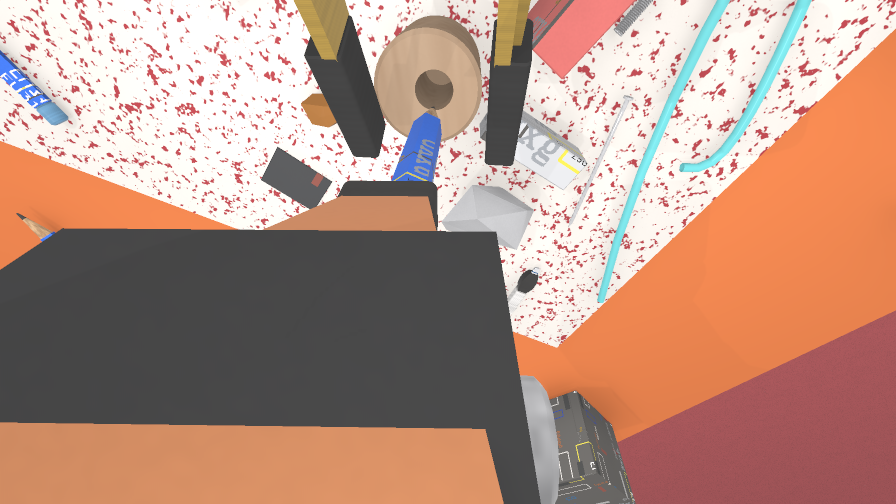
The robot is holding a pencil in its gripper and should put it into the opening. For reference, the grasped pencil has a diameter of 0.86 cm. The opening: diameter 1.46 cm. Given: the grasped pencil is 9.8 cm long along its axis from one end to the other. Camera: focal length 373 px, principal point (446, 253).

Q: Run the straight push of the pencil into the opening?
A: Yes. It's lined up and straight, so push it straight in.

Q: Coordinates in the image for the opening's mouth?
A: (434, 90)

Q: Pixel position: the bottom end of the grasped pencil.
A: (433, 107)

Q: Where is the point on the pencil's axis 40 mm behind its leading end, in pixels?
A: (419, 158)

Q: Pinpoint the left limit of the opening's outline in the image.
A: (414, 90)

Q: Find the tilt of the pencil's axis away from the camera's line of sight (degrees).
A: 17 deg

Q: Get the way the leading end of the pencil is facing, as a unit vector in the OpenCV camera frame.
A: [0.05, -0.61, 0.79]

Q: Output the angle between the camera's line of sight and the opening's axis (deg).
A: 15 deg

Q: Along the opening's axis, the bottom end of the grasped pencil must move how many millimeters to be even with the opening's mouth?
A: Unclear when looking along the axis: roughly 14 to 30 mm. A side view would help.

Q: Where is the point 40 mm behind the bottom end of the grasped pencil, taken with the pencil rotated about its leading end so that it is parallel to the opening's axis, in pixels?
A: (419, 158)

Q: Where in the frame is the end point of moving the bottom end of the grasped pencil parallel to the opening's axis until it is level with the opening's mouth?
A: (439, 86)
